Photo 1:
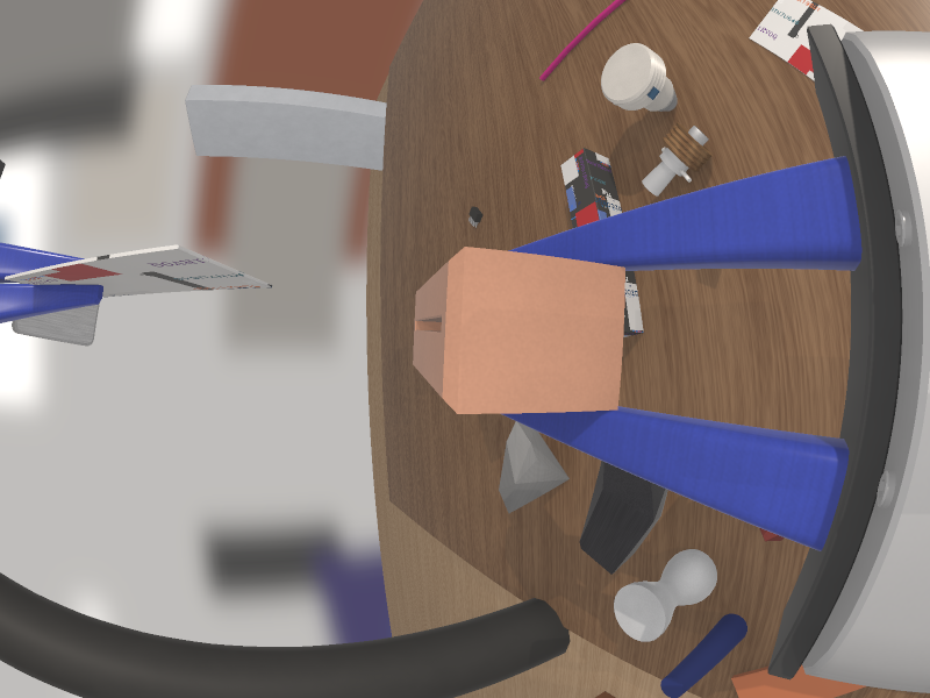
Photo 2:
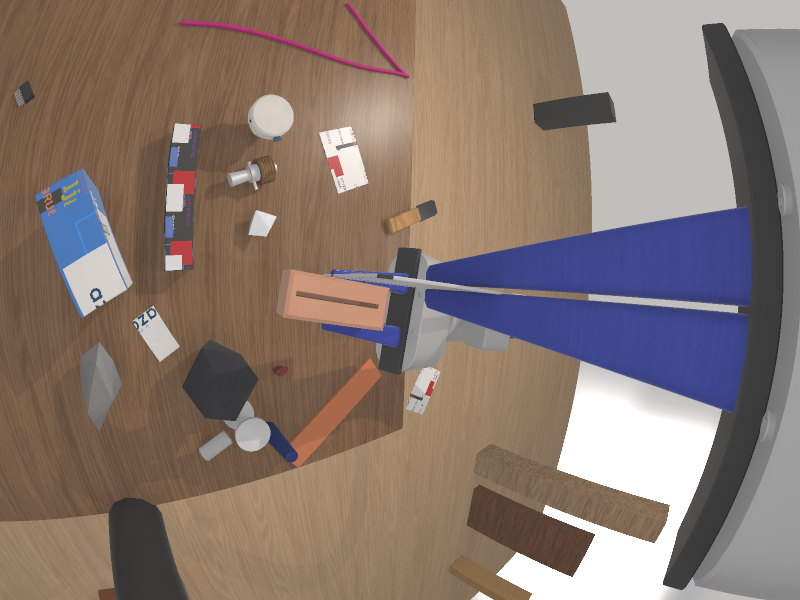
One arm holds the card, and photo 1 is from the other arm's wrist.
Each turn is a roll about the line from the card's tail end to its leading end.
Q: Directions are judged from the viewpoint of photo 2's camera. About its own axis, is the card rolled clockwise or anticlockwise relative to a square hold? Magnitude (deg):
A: 4 deg clockwise
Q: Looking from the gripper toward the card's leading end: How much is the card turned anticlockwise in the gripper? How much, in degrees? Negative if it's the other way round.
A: -4
